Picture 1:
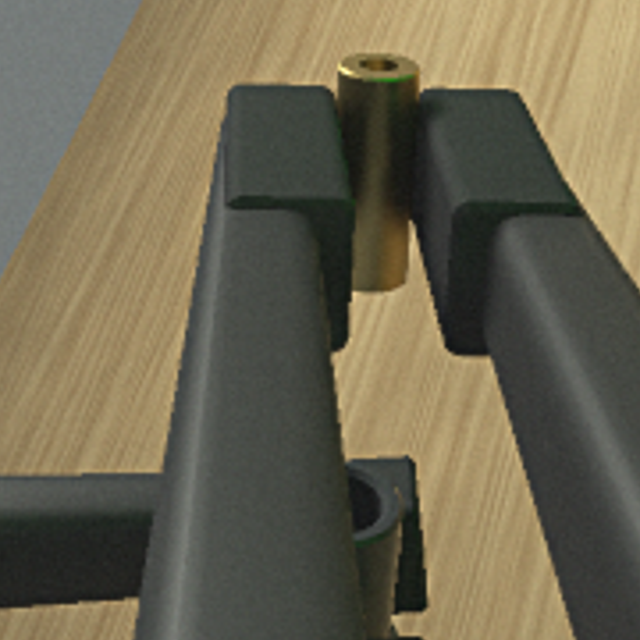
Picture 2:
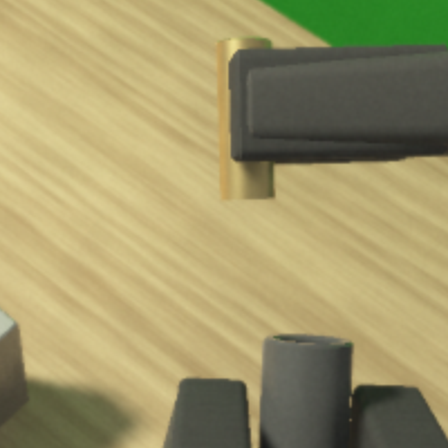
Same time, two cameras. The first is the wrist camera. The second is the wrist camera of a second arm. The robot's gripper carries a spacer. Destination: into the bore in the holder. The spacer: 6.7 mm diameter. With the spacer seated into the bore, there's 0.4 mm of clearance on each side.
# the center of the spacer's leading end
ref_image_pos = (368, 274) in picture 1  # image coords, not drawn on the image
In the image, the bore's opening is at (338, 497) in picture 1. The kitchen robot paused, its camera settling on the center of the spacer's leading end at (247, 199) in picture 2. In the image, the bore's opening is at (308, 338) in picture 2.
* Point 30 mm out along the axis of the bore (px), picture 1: (369, 178)
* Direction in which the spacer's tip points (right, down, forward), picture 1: [-0.03, 0.96, 0.29]
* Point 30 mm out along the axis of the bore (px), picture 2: (320, 91)
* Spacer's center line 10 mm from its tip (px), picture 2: (245, 116)
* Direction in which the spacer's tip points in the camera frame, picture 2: [0.03, 0.99, 0.13]
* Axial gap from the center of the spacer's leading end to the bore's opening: 17 mm
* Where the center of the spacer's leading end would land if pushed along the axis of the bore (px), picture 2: (242, 335)
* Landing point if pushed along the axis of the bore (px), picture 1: (351, 438)
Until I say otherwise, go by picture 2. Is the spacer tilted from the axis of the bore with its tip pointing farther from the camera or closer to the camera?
Farther
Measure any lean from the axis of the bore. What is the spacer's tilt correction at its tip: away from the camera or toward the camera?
The tip needs 2° toward the camera.
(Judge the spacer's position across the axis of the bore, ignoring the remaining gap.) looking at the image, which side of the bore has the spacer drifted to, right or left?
left
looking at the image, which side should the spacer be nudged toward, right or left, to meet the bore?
right
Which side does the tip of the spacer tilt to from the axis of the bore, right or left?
Right
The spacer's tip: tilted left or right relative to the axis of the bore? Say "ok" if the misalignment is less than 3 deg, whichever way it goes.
Right
